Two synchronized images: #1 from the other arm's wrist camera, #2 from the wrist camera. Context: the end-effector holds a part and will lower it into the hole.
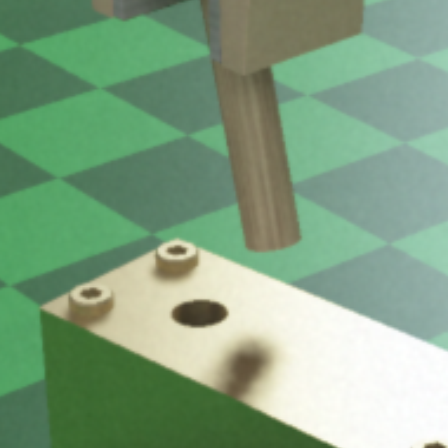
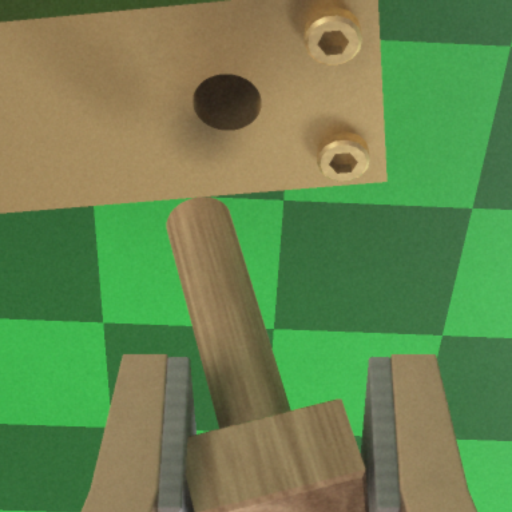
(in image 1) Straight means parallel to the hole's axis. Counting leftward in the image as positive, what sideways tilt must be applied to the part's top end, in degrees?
-8.6°

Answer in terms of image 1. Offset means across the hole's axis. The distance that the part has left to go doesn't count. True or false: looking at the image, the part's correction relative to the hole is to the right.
False

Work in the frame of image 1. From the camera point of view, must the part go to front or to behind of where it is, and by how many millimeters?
To front, 4 mm

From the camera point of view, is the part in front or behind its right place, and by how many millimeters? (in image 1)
Behind, 4 mm

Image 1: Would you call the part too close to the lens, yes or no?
No

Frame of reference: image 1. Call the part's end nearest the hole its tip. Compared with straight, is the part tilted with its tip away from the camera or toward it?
It's tilted with its tip toward the camera.
